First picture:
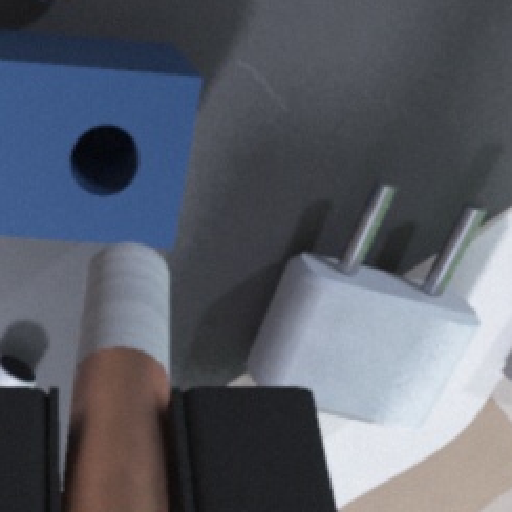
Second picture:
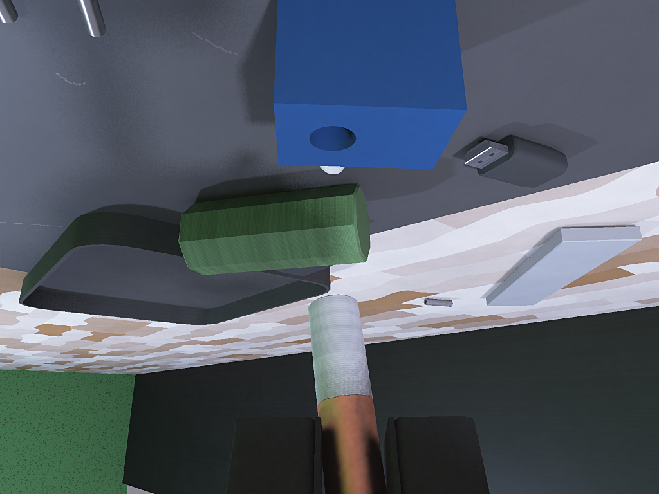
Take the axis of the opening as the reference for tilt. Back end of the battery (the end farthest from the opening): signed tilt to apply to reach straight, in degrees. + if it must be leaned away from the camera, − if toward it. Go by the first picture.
-11°
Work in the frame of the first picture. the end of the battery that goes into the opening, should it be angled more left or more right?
left
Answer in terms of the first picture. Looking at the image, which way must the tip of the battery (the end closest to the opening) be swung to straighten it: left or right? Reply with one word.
left
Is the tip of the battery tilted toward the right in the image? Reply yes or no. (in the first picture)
yes
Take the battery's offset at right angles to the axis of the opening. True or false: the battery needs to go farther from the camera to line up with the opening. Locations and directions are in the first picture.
False
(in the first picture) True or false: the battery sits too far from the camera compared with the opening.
True
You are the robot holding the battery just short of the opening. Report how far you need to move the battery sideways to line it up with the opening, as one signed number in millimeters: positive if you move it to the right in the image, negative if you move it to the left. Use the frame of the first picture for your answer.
+1 mm
